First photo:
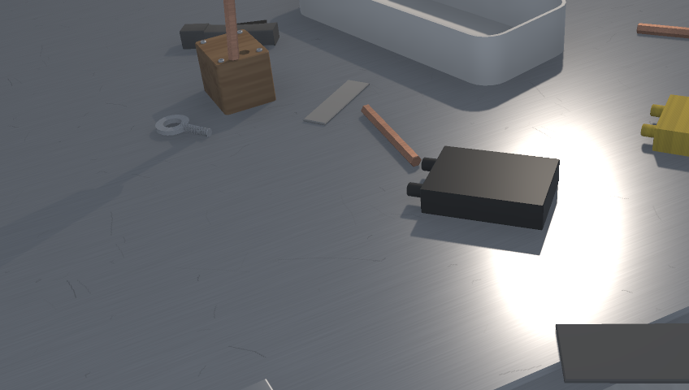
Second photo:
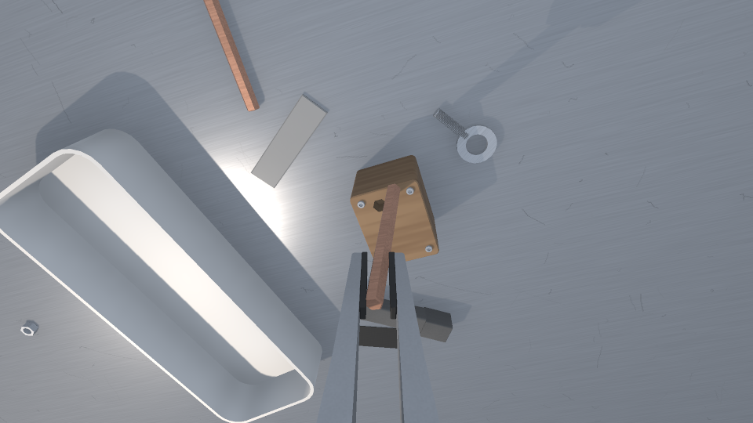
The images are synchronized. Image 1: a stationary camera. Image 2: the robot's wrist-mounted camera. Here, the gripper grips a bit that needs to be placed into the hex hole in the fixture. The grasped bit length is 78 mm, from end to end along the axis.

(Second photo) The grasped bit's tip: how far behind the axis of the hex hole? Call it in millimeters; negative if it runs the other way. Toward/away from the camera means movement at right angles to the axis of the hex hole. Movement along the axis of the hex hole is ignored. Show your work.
The second photo: tip at (393, 188), hex hole at (380, 205)
The first photo: tip at (234, 59), hex hole at (244, 52)
Let g be the gap along the axis, d the offset away from the second photo's camera, and s the offset to the right in the second photo
s ≈ 6.7 mm
In the second photo it looks -9.4 mm out along the axis: 0.47 g + 0.88 d - 0.03 s = -9.4
In the first photo it looks -3.4 mm out along the axis: 0.92 g + 0.39 d + 0.03 s = -3.4
Solving: g = 0.7 mm, d = -10.8 mm
So: -10.8
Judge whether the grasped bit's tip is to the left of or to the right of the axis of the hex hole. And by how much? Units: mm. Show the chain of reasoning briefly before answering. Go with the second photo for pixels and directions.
Tip at (393, 188), hex hole at (380, 205)
Gap along the axis ≈ 0.7 mm
Pushed straight in, it lands at (393, 188)
Its miss has a component of 12.4 px to the right
Scale that way ≈ 1.85 px/mm
Offset = 12.4 / 1.85 = 6.7 mm
So: 6.7 mm right
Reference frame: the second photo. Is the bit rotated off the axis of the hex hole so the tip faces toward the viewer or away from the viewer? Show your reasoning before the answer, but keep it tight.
If it were straight, the bit would be seen about 25° from end-on
It's seen about 35° from end-on
Its back end leans 35 - 25 = 10° away from the viewer, so its tip points toward the viewer
So: Toward
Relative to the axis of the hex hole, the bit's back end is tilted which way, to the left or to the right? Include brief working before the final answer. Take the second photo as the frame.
Tip at (393, 188)
50 mm back along its center line: (382, 254)
If it were straight, that would be at (392, 239)
The difference has a component of 9.1 px to the left
At about 2.34 px/mm, that's 9.1 / 2.34 = 3.9 mm
Its back end leans asin(3.9 / 50) = 4° that way, so its tip points to the right
So: Left
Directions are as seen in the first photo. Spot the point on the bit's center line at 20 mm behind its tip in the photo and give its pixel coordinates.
(231, 29)
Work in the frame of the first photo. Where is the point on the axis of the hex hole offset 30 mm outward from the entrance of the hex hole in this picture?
(237, 10)
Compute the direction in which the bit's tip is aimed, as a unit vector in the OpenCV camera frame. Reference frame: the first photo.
[0.03, 0.92, 0.40]
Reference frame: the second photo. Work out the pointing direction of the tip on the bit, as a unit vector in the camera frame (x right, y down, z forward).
[0.13, -0.60, 0.79]
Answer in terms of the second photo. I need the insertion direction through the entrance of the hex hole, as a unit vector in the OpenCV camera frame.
[0.05, -0.47, 0.88]
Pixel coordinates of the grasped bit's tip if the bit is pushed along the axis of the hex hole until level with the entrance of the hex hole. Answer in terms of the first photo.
(234, 60)
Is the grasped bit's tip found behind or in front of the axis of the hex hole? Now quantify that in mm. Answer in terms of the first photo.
10.3 mm in front
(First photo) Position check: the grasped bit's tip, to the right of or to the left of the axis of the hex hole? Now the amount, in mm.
7.6 mm left
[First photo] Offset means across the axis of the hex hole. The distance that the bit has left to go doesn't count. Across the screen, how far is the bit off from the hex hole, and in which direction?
7.6 mm to the left
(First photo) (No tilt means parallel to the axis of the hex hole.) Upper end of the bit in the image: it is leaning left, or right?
right
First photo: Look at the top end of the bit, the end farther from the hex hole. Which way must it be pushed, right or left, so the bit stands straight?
Left
